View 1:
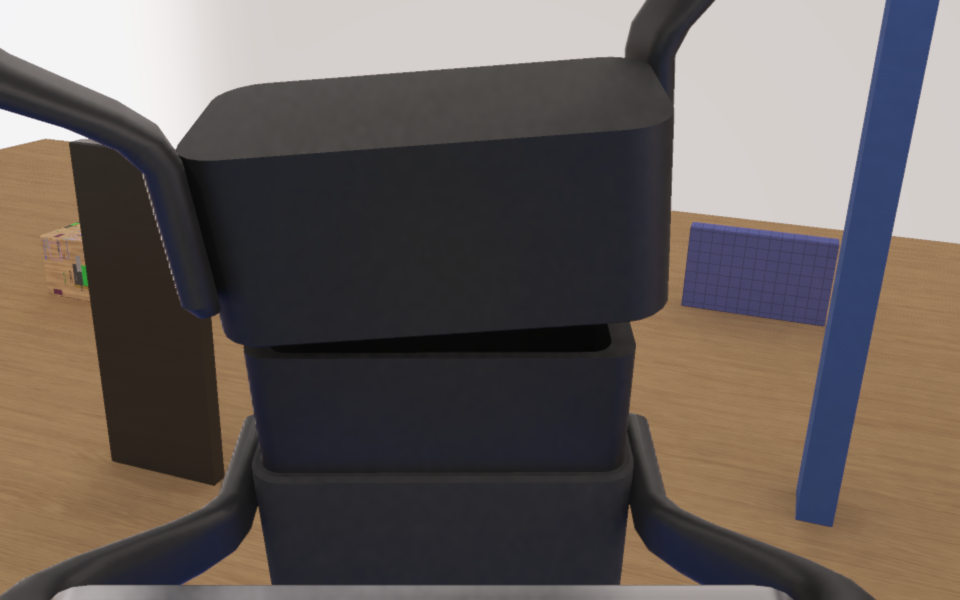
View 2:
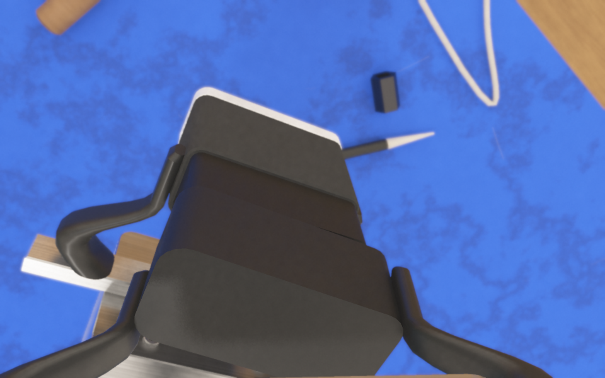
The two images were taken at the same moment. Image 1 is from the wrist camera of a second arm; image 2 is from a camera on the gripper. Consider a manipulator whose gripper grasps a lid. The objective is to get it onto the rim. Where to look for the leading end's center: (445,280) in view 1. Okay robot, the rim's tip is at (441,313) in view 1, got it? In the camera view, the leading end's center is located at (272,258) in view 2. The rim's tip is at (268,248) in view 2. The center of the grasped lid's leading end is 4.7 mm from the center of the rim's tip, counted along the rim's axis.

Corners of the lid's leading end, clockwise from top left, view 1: (258,247), (640,220), (676,320), (213,351)
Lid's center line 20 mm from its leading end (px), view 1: (429,134)
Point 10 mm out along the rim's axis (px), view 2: (270,274)
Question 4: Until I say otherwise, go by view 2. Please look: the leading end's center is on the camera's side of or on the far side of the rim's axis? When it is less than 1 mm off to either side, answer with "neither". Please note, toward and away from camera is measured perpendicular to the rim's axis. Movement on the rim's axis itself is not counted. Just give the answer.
neither
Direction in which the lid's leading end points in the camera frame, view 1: [0.08, 0.86, 0.51]
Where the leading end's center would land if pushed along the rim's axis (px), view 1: (446,311)
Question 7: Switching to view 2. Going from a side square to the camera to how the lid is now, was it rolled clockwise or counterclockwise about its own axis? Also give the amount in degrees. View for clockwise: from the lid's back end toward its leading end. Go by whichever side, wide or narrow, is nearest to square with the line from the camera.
Clockwise, 21°
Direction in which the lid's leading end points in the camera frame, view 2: [-0.02, -0.52, 0.86]
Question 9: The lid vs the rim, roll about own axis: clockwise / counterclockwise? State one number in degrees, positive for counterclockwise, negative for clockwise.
0
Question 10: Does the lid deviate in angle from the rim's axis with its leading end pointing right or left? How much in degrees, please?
Right, 4°
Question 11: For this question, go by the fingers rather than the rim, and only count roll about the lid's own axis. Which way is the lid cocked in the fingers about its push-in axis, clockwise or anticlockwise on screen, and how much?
clockwise, 25°
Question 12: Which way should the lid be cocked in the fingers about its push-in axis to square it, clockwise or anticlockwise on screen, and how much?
anticlockwise, 25°
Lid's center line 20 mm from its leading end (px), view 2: (271,315)
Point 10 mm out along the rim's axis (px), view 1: (440,246)
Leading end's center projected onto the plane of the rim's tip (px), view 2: (271,247)
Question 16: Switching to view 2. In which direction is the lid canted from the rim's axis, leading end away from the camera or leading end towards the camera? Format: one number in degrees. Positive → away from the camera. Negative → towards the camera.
+2
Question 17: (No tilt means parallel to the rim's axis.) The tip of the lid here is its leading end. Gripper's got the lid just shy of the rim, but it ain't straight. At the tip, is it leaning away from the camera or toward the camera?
Away
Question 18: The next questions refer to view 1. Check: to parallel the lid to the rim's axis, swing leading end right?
No
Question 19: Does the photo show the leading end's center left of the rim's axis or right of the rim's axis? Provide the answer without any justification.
Right
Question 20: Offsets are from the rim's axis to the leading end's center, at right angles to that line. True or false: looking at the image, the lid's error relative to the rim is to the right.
True
